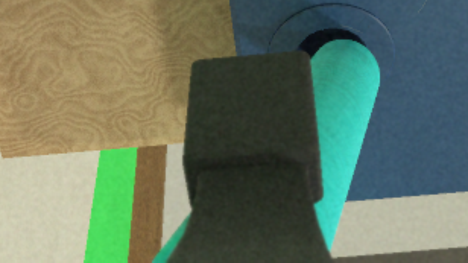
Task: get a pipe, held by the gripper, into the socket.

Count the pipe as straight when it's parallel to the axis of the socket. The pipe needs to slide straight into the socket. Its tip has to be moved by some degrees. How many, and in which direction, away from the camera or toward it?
31 degrees, toward the camera.

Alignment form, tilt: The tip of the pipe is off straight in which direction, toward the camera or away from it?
The tip is off straight by 31° away from the camera.

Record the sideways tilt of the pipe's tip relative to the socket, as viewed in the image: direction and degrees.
Right, 8°

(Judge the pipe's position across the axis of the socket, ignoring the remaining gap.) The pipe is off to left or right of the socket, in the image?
Right
